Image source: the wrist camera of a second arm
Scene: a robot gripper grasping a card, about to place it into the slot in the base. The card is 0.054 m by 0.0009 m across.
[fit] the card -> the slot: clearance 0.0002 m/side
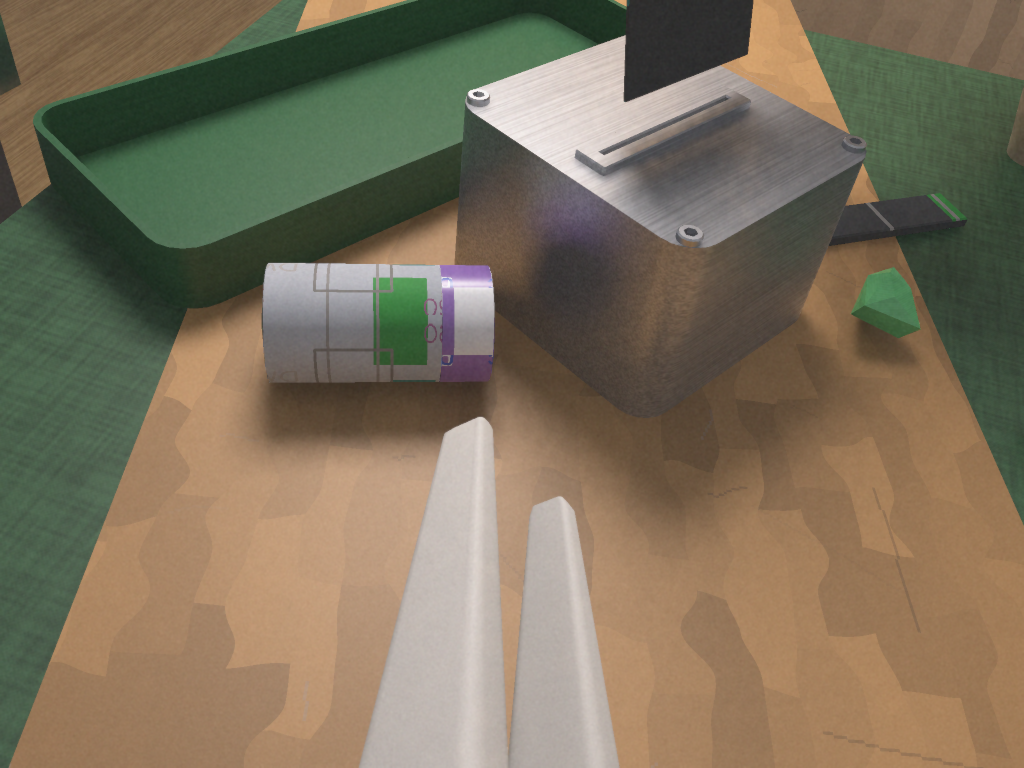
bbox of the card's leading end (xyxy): [626, 55, 745, 101]
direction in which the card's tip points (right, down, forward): [0.04, 0.81, 0.58]
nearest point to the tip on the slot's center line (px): [675, 92]
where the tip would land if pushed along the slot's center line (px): [681, 107]
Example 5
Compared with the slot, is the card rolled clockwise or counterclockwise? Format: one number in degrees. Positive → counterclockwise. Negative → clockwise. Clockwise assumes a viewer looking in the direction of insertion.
0
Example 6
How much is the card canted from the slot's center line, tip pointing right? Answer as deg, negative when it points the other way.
10
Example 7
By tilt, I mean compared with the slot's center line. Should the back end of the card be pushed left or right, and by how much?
Right, 10°
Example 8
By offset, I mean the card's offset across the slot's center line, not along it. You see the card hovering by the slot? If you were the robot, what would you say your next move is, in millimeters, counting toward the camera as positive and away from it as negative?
+10 mm
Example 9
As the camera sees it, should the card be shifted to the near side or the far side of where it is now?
the near side
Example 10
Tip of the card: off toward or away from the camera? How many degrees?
Toward, 8°
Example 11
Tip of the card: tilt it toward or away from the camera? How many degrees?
Away, 8°
